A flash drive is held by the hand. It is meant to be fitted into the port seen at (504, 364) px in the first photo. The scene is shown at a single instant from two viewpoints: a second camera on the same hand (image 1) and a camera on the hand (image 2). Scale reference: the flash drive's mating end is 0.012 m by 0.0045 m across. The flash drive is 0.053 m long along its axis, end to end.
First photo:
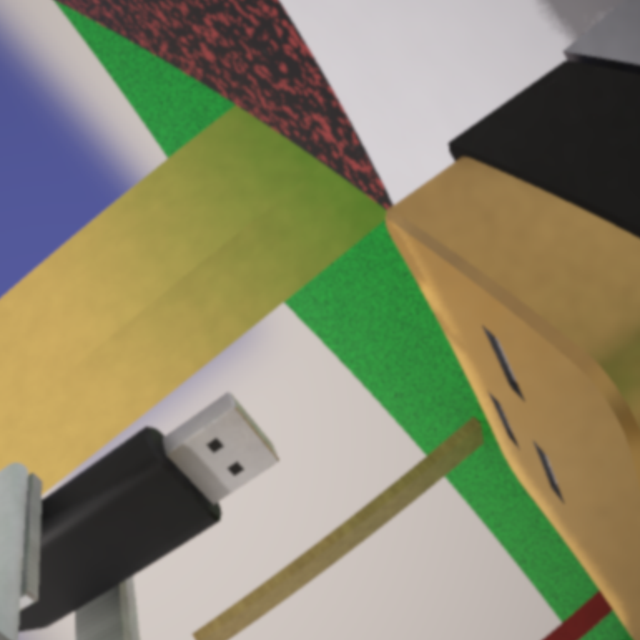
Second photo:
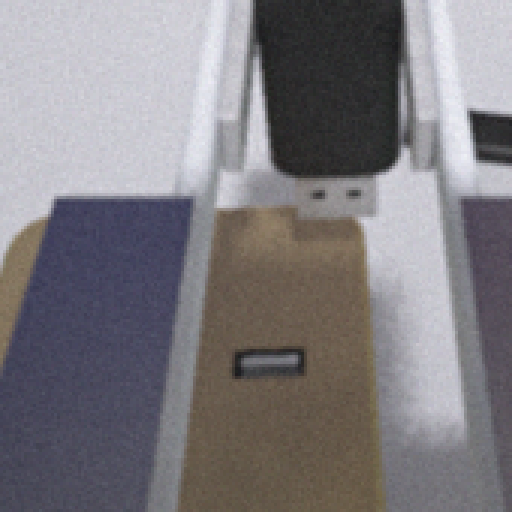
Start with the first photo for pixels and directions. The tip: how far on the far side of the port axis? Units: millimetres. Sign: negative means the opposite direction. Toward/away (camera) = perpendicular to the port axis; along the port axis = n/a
-3.6
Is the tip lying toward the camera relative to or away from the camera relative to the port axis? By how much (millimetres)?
toward, 3.6 mm
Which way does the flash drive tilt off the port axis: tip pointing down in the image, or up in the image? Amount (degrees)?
up, 0.9 degrees
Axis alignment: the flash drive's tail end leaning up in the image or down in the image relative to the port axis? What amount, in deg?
down, 0.9 degrees
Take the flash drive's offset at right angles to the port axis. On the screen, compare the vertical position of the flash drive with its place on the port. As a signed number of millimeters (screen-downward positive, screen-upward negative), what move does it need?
+12.5 mm
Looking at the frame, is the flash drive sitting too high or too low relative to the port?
Too high
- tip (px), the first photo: (255,426)
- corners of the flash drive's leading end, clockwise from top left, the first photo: (228,389), (273,444), (280,461), (235,406)
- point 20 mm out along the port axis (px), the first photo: (391,441)
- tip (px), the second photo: (337,205)
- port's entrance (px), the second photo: (269,363)
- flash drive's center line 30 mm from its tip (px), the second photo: (330,62)
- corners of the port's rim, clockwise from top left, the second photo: (233,350), (306,347), (306,376), (231,379)
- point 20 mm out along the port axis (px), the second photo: (262,294)
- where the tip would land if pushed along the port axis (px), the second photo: (340,335)
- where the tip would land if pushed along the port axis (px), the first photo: (458,286)
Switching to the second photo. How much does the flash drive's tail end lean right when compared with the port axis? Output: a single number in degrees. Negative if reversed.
-1.1
